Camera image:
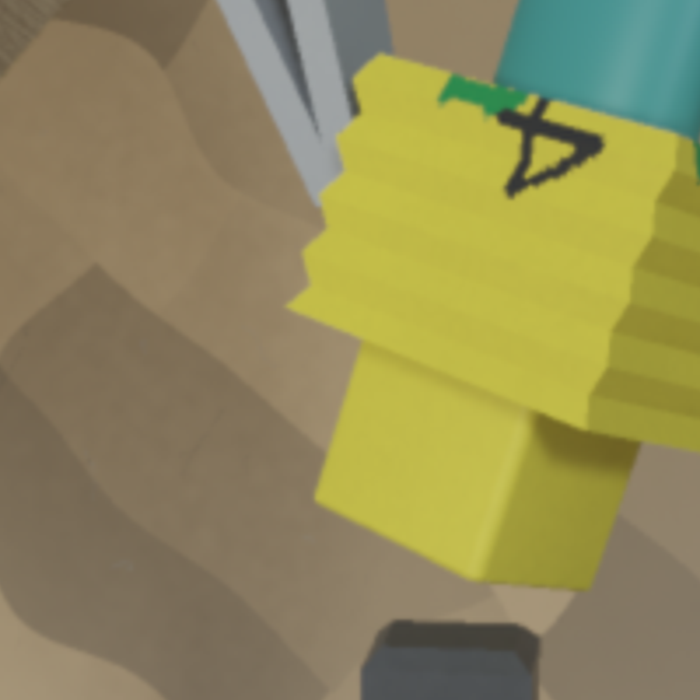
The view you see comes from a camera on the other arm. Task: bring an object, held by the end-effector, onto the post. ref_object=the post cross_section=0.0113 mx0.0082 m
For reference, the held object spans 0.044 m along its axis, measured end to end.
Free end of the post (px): [452, 635]
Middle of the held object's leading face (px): [450, 546]
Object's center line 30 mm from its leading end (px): [598, 97]
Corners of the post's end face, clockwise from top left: [393, 619], [520, 623], [513, 651], [381, 646]
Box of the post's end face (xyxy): [381, 619, 520, 651]
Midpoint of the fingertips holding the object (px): [576, 151]
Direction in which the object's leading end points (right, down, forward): [-0.30, 0.92, 0.26]
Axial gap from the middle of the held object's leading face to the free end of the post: 5.7 mm
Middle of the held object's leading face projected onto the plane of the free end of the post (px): [450, 628]
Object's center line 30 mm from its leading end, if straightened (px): [450, 74]
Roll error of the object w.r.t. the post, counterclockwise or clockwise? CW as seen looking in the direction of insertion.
Clockwise
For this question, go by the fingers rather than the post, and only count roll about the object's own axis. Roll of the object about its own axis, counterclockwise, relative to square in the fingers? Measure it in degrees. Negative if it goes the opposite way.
-11
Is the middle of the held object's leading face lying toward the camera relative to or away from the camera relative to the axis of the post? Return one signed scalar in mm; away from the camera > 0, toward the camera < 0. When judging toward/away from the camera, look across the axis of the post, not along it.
1.4
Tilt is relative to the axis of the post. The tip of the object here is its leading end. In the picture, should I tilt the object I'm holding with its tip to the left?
No
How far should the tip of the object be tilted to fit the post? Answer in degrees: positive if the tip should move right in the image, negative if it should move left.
+18°
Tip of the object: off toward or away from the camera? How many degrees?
Toward, 6°
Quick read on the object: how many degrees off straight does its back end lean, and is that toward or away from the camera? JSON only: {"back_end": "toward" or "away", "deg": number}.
{"back_end": "away", "deg": 6}
